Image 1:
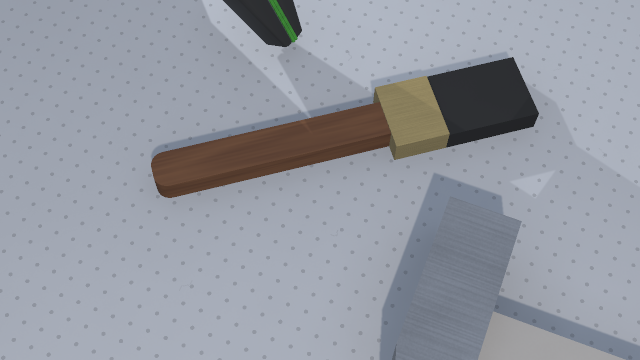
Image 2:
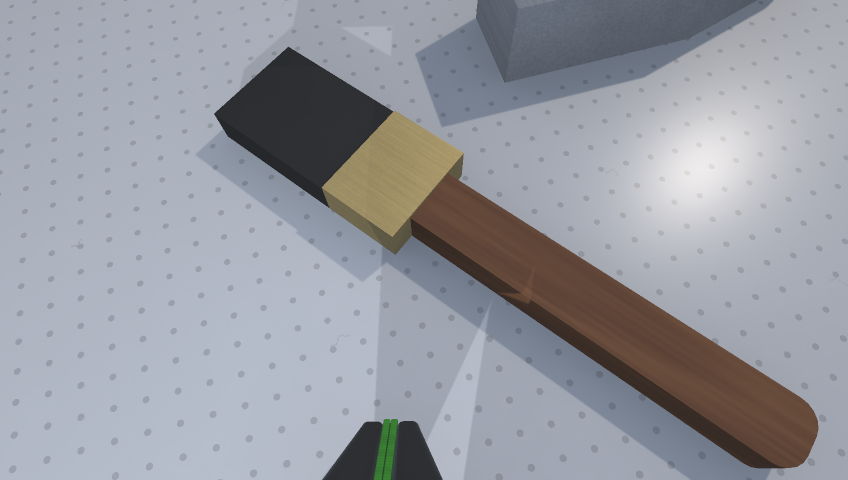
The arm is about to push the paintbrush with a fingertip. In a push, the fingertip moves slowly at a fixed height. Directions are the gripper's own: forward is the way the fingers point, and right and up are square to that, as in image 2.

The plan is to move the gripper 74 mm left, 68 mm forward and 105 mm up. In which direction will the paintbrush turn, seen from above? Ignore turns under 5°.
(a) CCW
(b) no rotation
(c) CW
b
